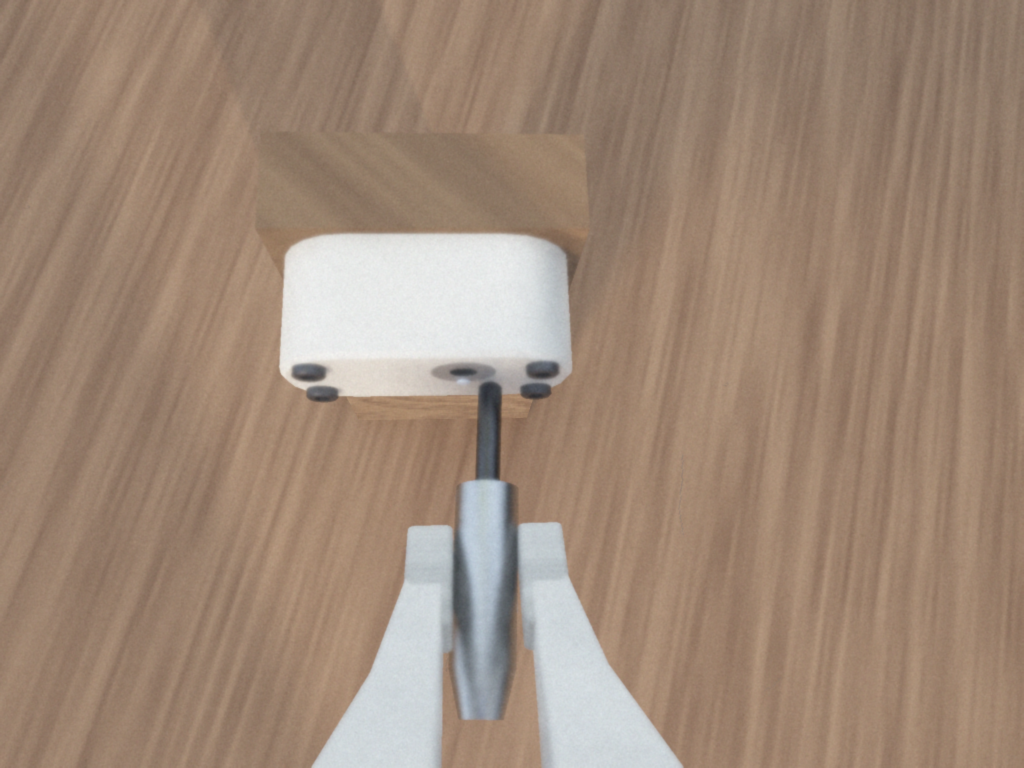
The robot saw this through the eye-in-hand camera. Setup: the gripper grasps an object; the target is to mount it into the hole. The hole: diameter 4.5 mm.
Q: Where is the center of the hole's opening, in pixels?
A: (463, 372)

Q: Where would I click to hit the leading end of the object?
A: (490, 384)

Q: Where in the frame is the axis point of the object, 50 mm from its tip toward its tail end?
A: (481, 704)

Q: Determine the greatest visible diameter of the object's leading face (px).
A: 16 px

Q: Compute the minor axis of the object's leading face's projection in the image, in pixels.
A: 6 px

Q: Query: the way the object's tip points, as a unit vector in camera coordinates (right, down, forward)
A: [0.01, -0.92, 0.38]

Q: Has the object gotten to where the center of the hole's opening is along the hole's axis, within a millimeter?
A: Yes

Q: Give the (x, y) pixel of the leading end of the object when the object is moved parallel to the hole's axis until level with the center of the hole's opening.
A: (490, 382)

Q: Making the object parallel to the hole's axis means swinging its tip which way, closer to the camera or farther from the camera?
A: Closer

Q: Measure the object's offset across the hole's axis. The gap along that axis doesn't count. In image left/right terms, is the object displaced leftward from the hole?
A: No

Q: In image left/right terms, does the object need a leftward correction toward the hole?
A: Yes

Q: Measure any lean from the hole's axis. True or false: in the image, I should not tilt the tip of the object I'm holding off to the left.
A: False

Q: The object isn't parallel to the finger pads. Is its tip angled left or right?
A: Right

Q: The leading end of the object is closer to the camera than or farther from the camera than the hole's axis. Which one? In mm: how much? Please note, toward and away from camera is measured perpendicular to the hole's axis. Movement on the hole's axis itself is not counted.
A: Farther, 6.5 mm

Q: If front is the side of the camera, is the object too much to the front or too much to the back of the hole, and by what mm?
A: Too much to the back, 6.5 mm.
